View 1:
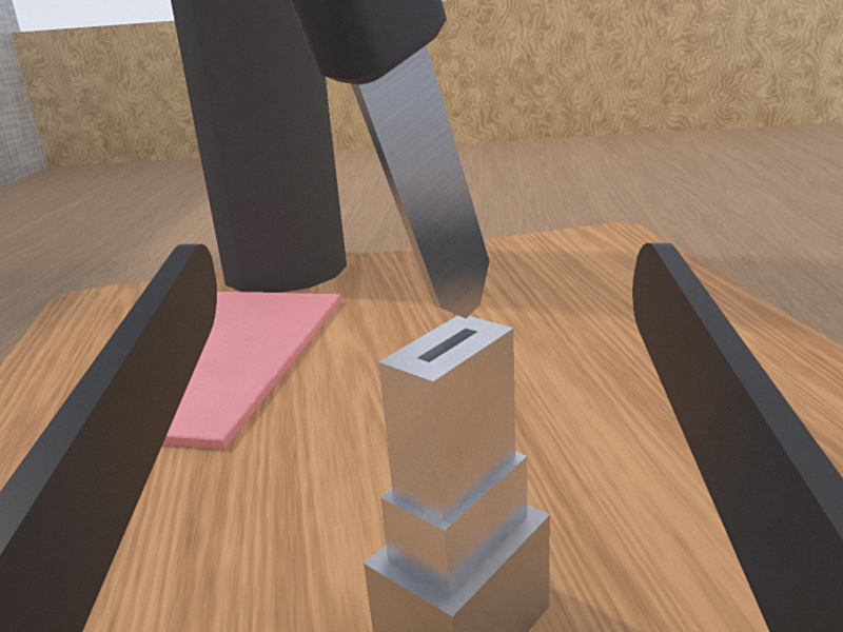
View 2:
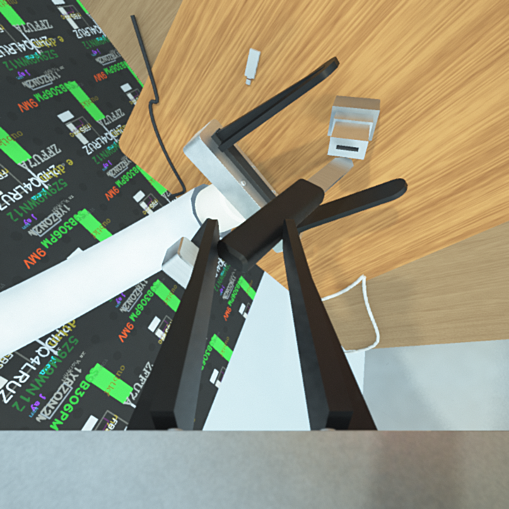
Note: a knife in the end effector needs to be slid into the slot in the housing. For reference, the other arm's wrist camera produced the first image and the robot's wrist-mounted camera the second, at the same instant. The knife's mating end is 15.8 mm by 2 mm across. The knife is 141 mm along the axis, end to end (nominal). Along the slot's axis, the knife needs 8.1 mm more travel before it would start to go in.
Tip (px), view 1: (471, 310)
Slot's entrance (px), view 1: (448, 344)
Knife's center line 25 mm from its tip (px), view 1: (440, 216)
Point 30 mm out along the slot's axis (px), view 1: (440, 211)
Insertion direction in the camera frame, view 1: [0.07, 0.91, 0.41]
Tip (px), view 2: (348, 158)
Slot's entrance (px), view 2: (347, 148)
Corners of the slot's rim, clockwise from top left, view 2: (336, 144), (359, 147), (358, 151), (335, 149)
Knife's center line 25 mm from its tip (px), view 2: (333, 171)
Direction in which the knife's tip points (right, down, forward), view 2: [0.63, -0.55, 0.55]
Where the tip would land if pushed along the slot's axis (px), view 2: (349, 154)
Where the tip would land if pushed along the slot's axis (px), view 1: (473, 344)
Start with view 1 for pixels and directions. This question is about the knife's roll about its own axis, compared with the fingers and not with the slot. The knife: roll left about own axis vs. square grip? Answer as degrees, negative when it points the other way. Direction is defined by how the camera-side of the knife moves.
5
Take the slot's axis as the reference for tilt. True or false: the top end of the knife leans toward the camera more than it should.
True
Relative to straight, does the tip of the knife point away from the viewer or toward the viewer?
away
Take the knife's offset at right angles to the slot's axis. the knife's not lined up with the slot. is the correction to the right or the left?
to the left
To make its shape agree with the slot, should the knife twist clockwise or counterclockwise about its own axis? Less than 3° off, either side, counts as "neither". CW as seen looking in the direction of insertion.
Counterclockwise
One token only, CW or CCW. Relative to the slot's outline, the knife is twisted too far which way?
CW
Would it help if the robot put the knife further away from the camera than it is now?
Yes
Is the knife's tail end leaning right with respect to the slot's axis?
No
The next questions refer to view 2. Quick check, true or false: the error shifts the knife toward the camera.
False
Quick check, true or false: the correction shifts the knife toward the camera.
True
